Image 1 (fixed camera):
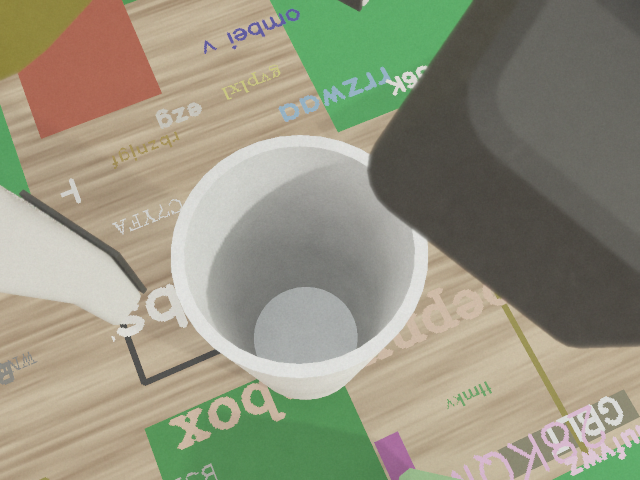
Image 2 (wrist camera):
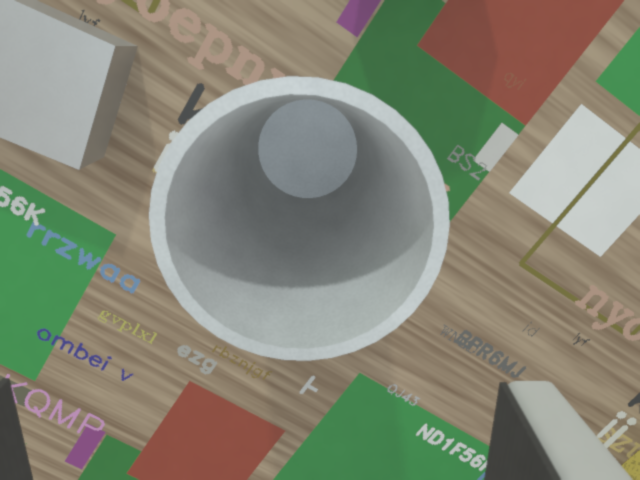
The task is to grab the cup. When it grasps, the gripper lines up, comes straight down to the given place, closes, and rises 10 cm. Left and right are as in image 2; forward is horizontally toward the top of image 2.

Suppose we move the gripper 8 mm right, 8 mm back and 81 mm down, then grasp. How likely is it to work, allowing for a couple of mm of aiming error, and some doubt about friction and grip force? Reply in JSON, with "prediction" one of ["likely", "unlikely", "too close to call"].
{"prediction": "unlikely"}

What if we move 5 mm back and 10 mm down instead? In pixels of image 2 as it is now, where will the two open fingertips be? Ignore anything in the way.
[54, 419] and [472, 422]

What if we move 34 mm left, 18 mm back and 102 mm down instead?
[88, 279] and [310, 281]
